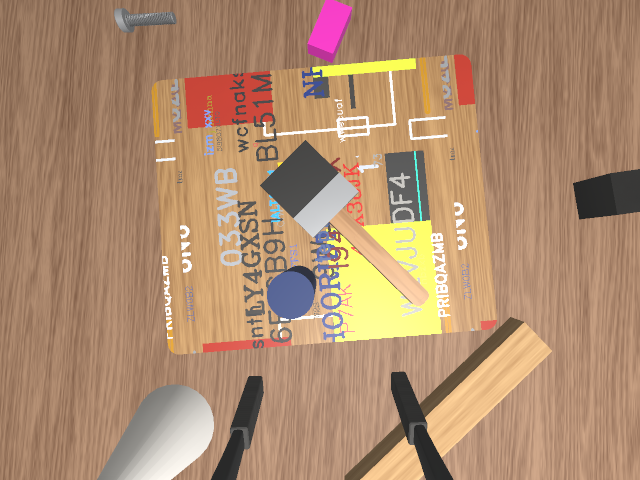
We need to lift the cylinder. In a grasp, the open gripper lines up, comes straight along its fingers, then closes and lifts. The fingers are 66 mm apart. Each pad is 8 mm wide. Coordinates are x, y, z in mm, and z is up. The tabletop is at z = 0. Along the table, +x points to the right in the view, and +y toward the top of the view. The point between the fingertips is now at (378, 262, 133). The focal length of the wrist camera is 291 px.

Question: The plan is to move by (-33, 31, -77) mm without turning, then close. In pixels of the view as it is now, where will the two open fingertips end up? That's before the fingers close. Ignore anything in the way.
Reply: (241, 299) and (325, 296)

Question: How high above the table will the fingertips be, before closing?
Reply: 56 mm

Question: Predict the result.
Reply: It's held firmly, and lifts cleanly.

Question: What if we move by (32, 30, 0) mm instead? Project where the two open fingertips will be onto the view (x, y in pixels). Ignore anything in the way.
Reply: (324, 326) and (451, 322)

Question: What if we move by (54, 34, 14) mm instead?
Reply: (371, 326) and (511, 322)
